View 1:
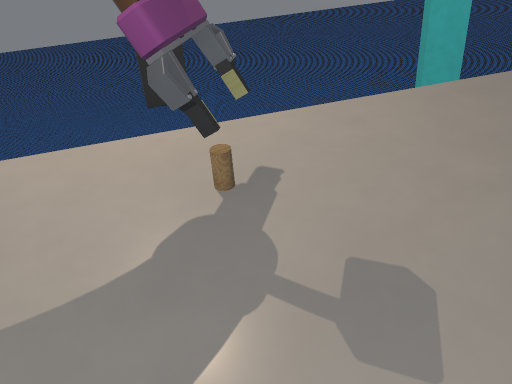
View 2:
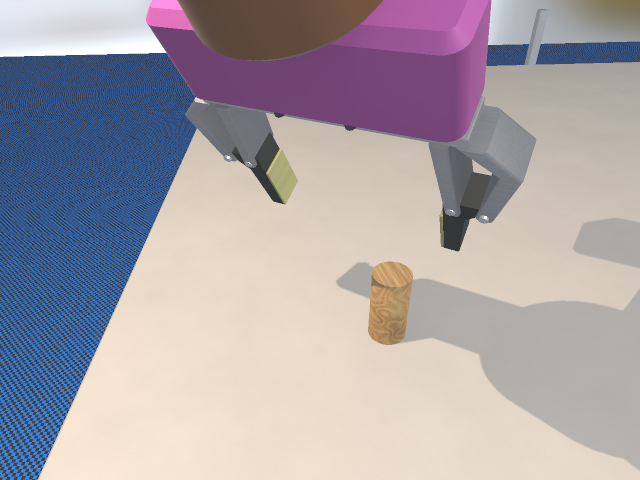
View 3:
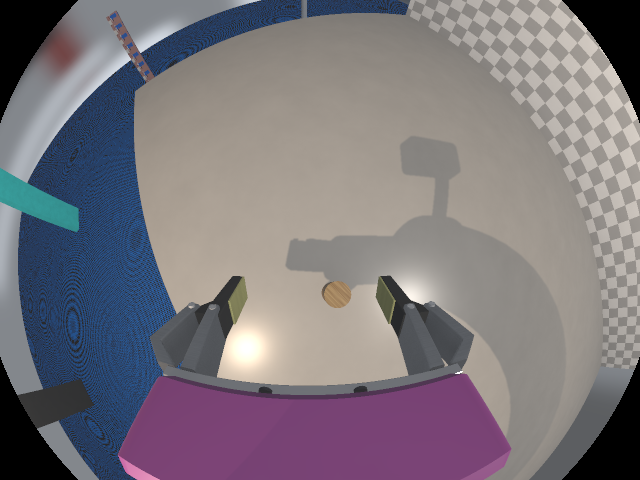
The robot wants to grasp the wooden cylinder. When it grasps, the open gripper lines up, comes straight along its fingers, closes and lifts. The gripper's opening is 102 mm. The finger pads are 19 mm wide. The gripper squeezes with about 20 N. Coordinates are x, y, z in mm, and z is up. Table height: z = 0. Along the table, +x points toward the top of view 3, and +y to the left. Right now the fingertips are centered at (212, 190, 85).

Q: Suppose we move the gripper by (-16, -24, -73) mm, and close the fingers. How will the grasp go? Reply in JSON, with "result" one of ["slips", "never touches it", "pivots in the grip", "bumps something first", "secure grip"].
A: {"result": "secure grip"}

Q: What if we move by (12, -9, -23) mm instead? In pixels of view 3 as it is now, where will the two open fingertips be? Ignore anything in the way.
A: (264, 274) and (379, 273)

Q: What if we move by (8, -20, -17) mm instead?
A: (275, 278) and (392, 276)

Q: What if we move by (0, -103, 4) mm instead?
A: (379, 288) and (476, 279)

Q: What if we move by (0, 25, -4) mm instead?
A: (219, 285) and (344, 287)
